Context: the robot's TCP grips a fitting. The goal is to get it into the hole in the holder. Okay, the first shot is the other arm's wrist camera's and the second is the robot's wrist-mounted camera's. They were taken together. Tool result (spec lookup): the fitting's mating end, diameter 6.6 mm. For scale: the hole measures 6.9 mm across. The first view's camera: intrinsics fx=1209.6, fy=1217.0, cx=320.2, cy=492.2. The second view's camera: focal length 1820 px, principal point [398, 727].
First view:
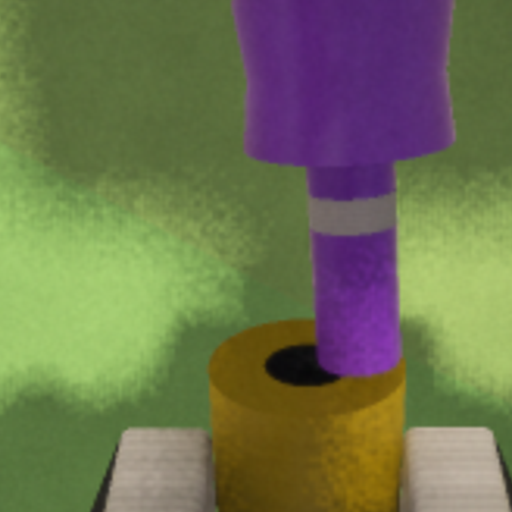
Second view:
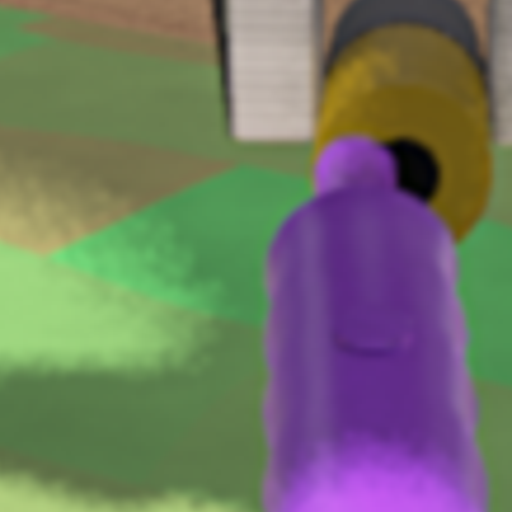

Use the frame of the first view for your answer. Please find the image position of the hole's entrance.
[307, 365]

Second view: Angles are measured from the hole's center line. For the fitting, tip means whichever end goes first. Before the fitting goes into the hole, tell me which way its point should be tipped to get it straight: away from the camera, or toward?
Away

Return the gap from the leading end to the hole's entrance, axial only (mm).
1 mm

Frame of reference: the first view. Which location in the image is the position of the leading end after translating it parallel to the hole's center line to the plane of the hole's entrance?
[359, 368]

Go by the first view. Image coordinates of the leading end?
[359, 361]

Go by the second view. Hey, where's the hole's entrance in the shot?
[402, 175]

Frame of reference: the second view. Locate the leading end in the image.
[355, 171]

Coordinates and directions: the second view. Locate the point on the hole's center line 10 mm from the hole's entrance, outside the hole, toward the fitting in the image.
[401, 217]

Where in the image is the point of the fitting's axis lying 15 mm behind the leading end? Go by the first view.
[350, 169]

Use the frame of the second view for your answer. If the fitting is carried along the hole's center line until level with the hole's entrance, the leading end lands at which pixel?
[355, 168]

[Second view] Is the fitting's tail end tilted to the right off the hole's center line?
Yes

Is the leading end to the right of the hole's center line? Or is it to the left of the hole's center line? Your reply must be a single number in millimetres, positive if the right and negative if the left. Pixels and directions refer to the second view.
-4

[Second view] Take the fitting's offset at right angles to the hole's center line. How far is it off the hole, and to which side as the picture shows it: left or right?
4 mm to the left

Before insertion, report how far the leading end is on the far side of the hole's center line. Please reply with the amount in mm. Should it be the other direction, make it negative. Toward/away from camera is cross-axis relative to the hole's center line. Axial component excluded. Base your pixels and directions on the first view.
0
